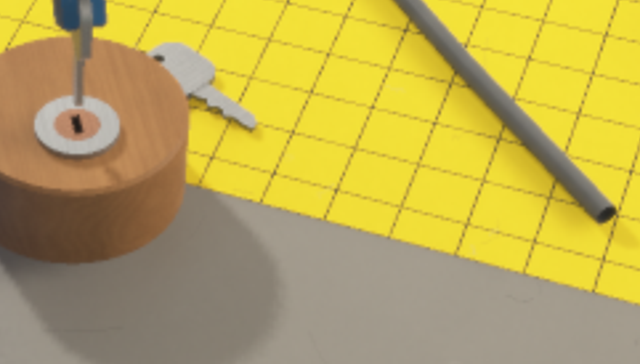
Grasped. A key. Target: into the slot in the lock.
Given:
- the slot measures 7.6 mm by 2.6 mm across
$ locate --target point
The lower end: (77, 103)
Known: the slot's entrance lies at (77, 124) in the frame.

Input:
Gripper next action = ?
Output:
It's lined up and straight, so guide it straight in.
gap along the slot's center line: 7.7 mm
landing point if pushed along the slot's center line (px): (76, 123)
